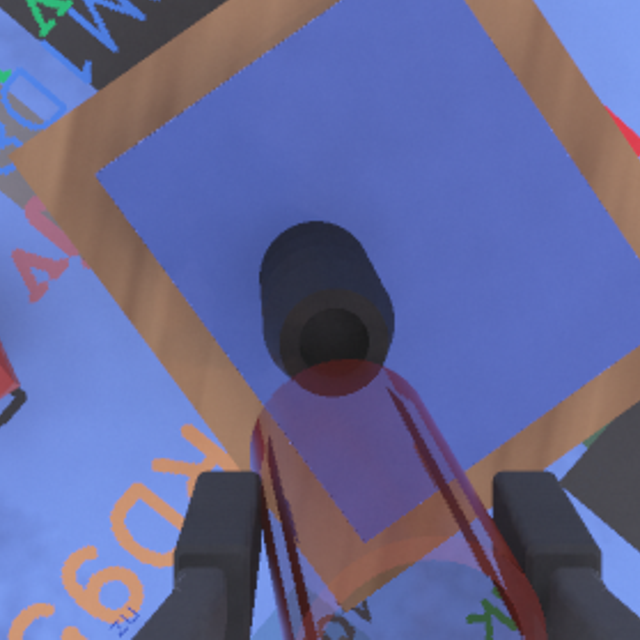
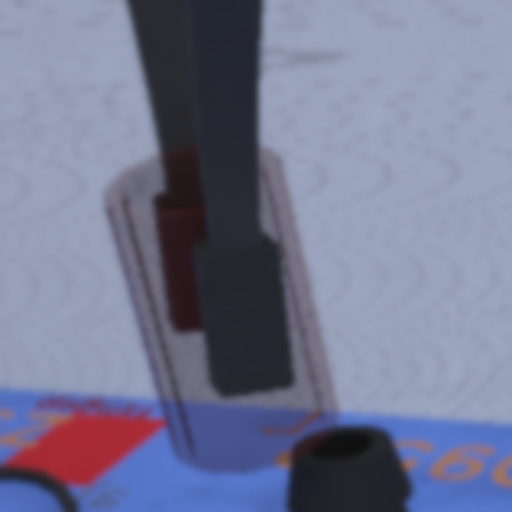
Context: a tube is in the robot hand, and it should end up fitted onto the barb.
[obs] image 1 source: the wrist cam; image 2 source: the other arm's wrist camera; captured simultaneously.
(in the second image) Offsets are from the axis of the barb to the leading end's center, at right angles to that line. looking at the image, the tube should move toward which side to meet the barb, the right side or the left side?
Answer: the right side
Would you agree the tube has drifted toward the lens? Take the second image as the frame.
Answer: Yes
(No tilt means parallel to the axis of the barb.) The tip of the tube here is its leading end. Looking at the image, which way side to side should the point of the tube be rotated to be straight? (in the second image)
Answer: Left
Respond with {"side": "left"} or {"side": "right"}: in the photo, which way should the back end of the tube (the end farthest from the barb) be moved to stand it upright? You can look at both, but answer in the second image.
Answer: {"side": "right"}
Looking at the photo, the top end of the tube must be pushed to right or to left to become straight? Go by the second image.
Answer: right
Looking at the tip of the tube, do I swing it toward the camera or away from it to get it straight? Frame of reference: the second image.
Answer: Toward
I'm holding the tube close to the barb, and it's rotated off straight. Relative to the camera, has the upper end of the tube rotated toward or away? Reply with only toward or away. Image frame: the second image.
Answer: toward
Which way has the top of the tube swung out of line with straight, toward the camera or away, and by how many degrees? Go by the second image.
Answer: Toward the camera, 6°
